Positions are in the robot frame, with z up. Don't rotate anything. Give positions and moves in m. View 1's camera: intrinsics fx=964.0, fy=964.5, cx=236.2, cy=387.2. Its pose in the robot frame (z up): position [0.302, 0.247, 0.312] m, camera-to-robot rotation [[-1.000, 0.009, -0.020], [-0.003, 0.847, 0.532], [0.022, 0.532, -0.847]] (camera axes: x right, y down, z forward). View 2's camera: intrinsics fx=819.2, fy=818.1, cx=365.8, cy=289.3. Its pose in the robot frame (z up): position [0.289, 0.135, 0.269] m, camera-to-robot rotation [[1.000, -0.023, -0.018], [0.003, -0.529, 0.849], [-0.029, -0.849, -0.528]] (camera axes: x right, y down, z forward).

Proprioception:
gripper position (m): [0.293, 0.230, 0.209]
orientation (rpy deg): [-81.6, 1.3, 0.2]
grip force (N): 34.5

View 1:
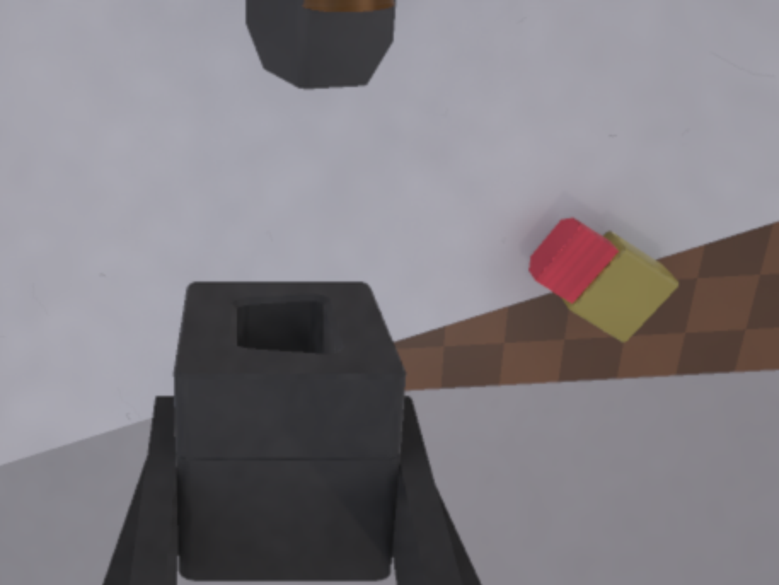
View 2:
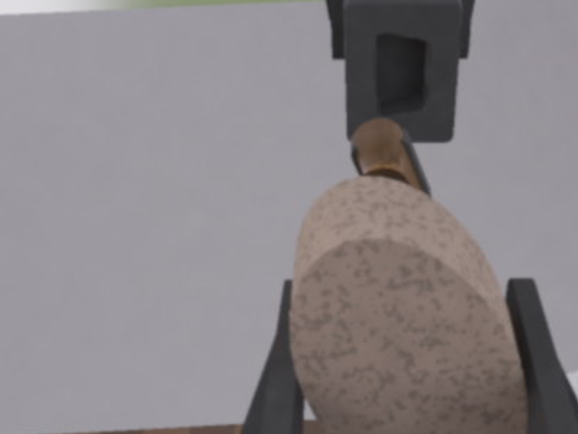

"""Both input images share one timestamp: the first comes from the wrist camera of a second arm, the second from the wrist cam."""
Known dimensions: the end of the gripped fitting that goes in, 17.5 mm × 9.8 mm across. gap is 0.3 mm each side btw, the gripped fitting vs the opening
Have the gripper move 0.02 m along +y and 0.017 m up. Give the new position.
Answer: [0.293, 0.250, 0.226]

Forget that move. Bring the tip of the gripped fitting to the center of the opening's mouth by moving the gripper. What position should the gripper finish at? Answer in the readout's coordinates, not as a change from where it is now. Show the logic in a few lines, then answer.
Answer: Now at [0.293, 0.230, 0.209]
Move by [0.003, 0.025, 0.007]
x: 0.293 + 0.003 = 0.296
y: 0.230 + 0.025 = 0.255
z: 0.209 + 0.007 = 0.216
Answer: [0.296, 0.255, 0.216]
